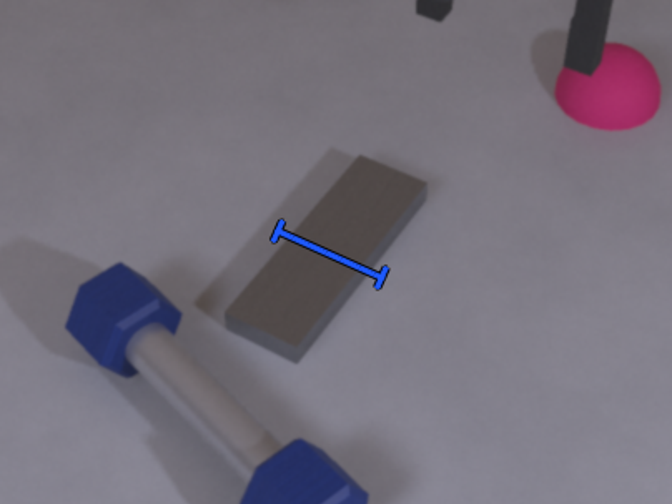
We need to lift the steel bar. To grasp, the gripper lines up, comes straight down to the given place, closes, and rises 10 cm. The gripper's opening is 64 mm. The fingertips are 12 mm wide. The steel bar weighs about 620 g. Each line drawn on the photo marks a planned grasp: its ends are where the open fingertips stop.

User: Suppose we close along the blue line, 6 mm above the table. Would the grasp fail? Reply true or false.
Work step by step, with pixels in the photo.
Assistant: Open fingertips: (277, 231) and (381, 277)
Way in: clear.
The fingers overlap it by 8 mm from their tips.
Width at the pads: 42 mm
Once gripped, the pads press on it head-on.
Weight: about 620 g
Center of mass: (330, 253), 1 mm horizontally from the middle of where it's gripped
The pads can hold that.
Answer: false
